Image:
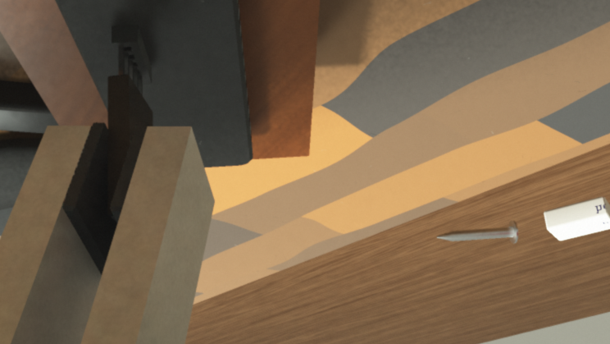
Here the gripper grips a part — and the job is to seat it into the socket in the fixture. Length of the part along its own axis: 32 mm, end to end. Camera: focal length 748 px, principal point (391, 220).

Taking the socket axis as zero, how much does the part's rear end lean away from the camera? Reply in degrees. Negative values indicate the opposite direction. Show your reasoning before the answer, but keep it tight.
If it were straight, the part would be seen about 59° from end-on
It's seen about 59° from end-on
Its rear end leans 59 - 59 = 0°
So: 0
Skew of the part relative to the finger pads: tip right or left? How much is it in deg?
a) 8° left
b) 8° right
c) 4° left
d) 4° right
a
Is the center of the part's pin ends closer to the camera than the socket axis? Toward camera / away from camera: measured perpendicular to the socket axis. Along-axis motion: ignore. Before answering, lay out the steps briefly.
Tip at (130, 61), socket at (132, 64)
Gap along the axis ≈ 0.2 mm
Pushed straight in, it lands at (130, 60)
Its miss has a component of 3.7 px closer to the camera
Scale that way ≈ 2.92 px/mm
Offset = 3.7 / 2.92 = 1.3 mm
So: Yes
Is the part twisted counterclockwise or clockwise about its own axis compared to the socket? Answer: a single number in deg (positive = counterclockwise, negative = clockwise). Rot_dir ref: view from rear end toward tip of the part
+7
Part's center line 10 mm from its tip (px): (131, 111)
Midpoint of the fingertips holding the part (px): (137, 160)
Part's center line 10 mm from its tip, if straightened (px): (131, 111)
